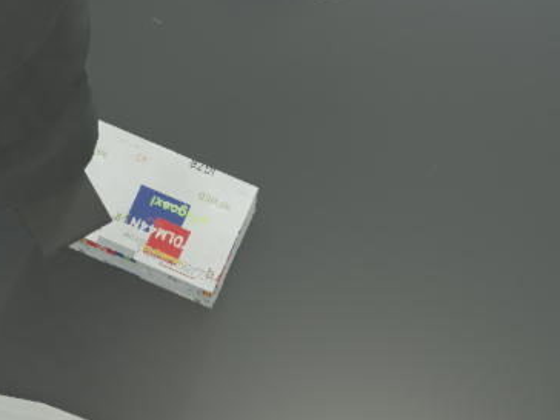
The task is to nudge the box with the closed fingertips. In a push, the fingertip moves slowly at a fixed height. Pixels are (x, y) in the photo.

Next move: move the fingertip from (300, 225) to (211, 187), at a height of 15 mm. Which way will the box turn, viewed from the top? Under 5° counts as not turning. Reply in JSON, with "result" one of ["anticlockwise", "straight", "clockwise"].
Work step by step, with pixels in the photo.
In the photo, it goes mostly left.
The center of mass is at (147, 213). Projected to the push's height, it's at (148, 217).
The push's line passes above the center of mass.
Pushing left, above the center of mass, turns it counterclockwise.
Answer: {"result": "anticlockwise"}
